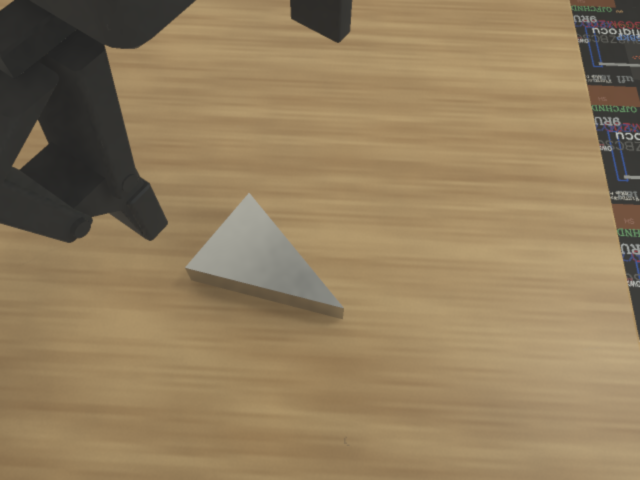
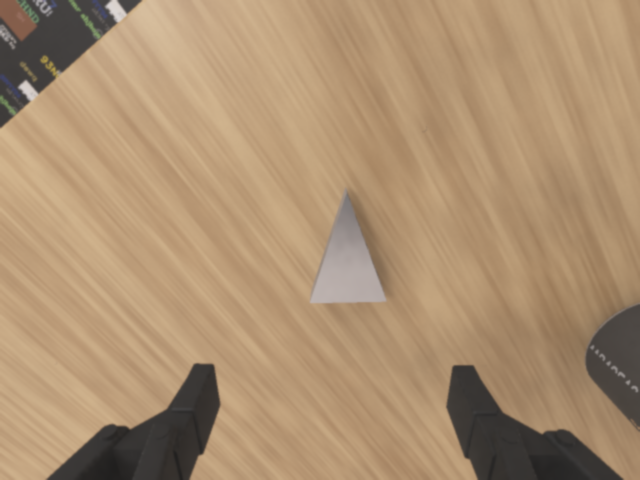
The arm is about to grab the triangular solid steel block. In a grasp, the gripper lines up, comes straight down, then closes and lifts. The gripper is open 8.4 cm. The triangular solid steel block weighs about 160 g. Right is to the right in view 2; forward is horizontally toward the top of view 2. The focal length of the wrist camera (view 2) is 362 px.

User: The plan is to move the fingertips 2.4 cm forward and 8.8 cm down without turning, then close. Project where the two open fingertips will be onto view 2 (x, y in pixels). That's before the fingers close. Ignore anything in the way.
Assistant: [259, 235] and [407, 234]

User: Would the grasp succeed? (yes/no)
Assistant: yes

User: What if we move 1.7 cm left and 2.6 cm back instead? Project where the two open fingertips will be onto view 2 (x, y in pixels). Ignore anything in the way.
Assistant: [182, 432] and [394, 435]
